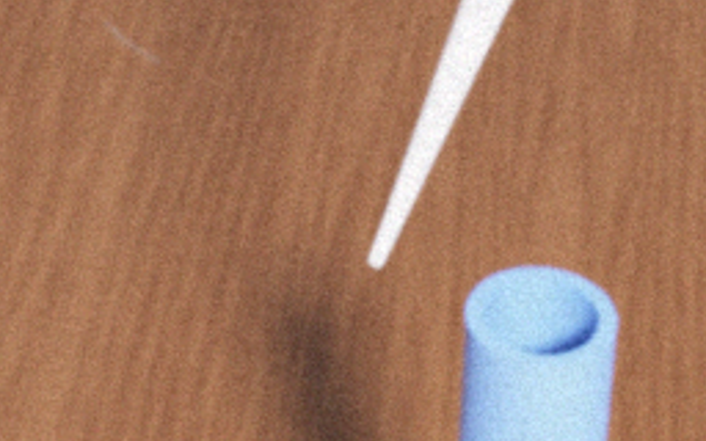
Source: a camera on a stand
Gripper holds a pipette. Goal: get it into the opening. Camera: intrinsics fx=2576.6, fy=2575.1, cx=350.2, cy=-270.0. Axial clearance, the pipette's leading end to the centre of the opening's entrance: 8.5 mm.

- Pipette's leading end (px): [375, 261]
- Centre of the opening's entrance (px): [541, 316]
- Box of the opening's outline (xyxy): [482, 278, 599, 355]
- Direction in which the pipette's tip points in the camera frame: [-0.33, 0.87, 0.38]
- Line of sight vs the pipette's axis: 57°
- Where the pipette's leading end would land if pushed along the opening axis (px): [372, 337]
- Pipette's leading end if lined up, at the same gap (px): [546, 241]
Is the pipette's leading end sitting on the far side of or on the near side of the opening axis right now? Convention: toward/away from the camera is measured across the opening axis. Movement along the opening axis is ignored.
Near side
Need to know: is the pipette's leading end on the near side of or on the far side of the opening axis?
Near side
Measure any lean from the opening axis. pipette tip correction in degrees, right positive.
17
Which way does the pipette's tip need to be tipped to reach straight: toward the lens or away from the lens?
Away from the lens, by 5°.
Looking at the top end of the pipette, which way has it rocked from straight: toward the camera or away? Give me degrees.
Away from the camera, 5°
